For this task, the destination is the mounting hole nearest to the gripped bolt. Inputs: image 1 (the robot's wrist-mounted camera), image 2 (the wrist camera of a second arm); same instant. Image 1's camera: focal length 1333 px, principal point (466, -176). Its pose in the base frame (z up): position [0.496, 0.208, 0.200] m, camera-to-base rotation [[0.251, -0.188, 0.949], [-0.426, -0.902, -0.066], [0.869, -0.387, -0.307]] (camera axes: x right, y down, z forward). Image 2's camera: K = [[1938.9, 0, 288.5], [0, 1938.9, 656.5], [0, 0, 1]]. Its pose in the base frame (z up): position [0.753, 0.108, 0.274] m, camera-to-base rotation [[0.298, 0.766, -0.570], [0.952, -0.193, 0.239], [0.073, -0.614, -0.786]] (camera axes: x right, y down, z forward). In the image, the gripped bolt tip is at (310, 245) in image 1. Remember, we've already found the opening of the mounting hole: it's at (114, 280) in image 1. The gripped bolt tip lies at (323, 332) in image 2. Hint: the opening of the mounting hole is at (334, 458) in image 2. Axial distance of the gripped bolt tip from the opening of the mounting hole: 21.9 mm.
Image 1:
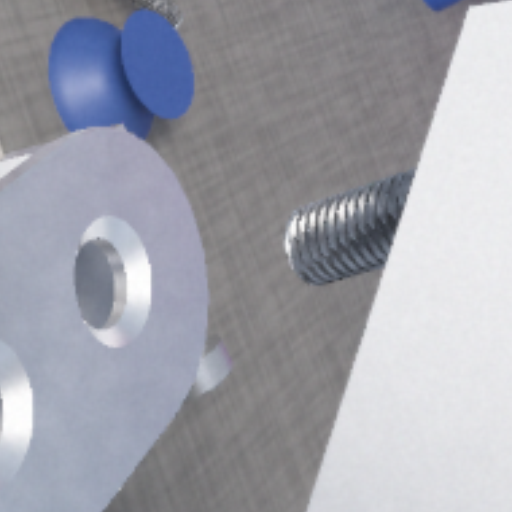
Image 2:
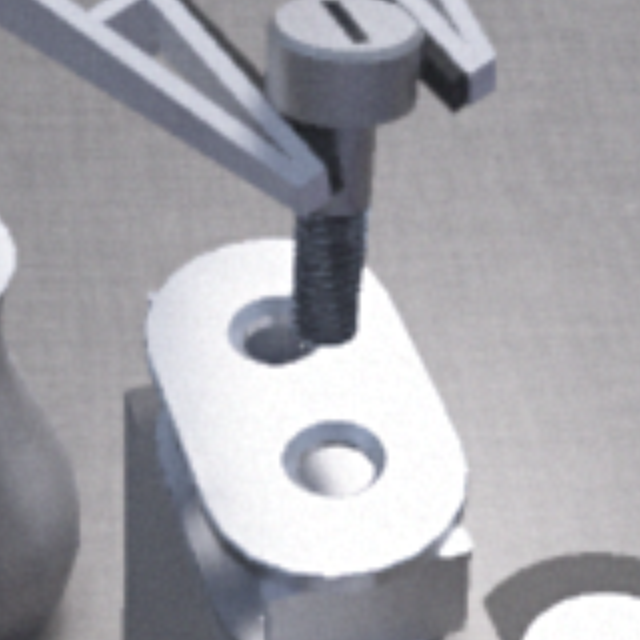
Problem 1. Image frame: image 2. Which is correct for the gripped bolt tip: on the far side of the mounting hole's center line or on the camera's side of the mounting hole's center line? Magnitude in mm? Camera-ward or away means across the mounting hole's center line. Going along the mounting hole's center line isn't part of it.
1.4 mm to the camera's side
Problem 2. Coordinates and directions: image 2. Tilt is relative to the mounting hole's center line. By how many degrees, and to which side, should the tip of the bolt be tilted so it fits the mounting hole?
4.8° to the right
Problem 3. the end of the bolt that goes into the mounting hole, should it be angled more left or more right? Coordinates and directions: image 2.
right
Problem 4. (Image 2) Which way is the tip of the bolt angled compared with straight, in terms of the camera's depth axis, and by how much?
Toward the camera, 13.3°
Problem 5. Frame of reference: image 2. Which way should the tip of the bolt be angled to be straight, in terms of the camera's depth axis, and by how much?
Away from the camera, 13.3°
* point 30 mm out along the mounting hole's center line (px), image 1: (376, 223)
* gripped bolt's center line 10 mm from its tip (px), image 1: (387, 221)
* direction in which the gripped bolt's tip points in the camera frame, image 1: [-0.79, 0.38, 0.49]
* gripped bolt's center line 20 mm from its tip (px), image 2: (335, 161)
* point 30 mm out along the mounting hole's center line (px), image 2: (330, 267)
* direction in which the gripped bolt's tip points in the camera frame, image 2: [-0.05, 0.76, 0.65]
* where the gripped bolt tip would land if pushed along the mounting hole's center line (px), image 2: (327, 467)
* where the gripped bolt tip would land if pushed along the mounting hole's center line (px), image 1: (123, 286)
